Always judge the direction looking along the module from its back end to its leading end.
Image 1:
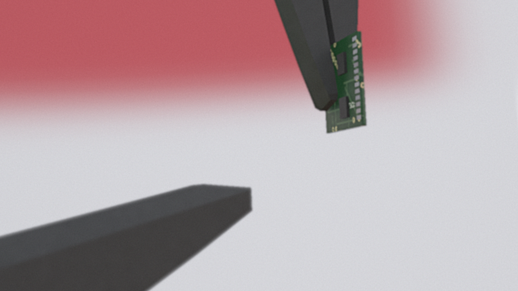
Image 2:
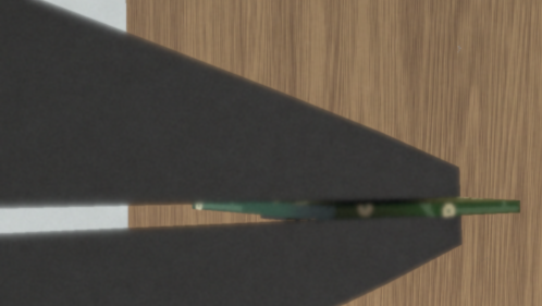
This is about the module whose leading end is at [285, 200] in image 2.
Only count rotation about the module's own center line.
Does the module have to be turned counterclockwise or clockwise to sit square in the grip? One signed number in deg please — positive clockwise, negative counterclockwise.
0
